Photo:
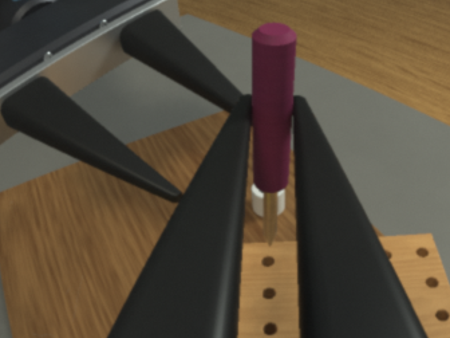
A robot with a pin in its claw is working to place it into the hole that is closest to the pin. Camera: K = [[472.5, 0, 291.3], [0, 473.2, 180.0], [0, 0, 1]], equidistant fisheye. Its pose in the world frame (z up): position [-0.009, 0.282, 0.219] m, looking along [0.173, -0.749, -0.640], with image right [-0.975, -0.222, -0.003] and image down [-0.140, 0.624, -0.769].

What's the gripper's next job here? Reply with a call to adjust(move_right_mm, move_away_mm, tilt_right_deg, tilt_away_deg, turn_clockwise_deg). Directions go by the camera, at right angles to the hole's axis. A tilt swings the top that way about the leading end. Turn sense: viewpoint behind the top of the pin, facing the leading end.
adjust(-1.7, 0.2, -2, 4, 0)
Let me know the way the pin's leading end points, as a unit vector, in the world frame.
[0.06, -0.06, -1.00]
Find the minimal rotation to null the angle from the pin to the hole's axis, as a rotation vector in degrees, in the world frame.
[3, 4, 0]
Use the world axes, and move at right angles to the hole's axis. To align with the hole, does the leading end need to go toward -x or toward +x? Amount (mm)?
2 mm +x
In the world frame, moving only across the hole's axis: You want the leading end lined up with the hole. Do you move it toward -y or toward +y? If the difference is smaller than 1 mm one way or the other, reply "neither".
neither
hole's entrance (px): (268, 293)
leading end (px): (269, 245)
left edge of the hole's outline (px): (261, 293)
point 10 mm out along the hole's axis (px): (267, 279)
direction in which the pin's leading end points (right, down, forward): [-0.04, 0.72, 0.69]
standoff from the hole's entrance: 33 mm
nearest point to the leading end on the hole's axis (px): (265, 245)
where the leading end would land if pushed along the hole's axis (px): (272, 293)
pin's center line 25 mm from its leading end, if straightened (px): (267, 200)
